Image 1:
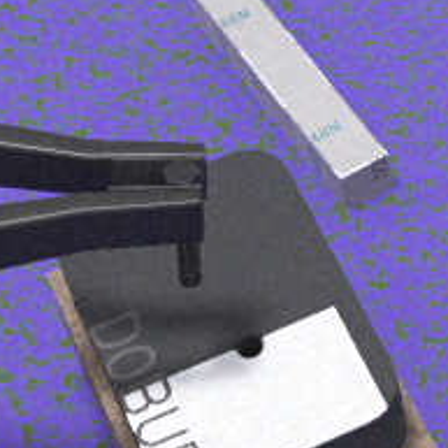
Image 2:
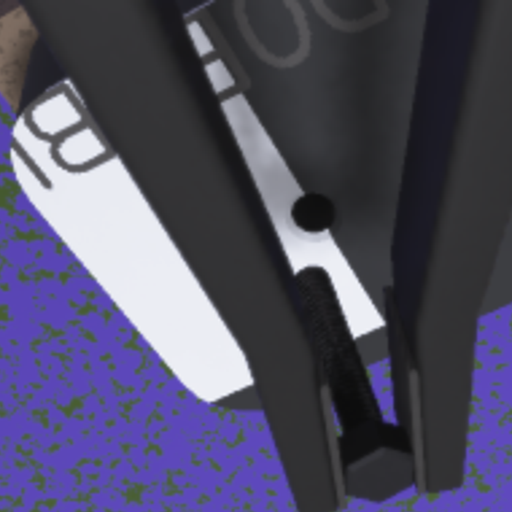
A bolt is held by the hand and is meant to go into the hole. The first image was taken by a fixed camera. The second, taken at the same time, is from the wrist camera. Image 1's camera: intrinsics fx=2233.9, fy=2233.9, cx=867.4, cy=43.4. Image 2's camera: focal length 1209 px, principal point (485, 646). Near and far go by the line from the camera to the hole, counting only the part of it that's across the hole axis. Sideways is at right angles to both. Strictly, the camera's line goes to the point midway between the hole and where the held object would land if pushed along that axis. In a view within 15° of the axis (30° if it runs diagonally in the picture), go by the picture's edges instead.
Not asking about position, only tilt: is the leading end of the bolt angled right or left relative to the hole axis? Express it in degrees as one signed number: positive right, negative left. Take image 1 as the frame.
-8
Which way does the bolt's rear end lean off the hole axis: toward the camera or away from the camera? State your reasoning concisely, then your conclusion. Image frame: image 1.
If it were straight, the bolt would be seen about 37° from end-on
It's seen about 46° from end-on
Its rear end leans 46 - 37 = 9° away from the camera, so its leading end points toward the camera
=> Away
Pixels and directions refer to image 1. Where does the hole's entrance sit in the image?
(249, 345)
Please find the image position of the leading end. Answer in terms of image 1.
(190, 281)
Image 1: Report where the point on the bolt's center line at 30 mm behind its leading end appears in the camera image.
(182, 181)
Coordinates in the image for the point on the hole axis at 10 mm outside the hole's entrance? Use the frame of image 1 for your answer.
(243, 321)
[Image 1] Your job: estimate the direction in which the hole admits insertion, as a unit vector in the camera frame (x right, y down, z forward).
[-0.06, 0.66, 0.75]
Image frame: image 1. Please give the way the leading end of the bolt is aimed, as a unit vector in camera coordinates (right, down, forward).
[-0.12, 0.79, 0.60]
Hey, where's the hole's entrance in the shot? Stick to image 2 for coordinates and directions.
(313, 217)
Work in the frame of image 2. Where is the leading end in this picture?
(310, 280)
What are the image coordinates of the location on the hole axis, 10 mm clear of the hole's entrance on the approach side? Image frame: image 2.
(316, 257)
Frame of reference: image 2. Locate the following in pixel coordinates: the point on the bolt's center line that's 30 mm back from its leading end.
(374, 458)
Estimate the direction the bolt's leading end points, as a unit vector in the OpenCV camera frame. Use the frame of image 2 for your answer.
[-0.31, -0.80, 0.51]
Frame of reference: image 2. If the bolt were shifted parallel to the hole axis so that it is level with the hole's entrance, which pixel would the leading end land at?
(303, 159)
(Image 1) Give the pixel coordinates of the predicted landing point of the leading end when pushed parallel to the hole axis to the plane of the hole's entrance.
(211, 349)
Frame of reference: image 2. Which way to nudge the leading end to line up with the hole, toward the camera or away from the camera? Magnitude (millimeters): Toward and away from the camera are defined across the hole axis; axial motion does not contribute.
Away, 8.8 mm
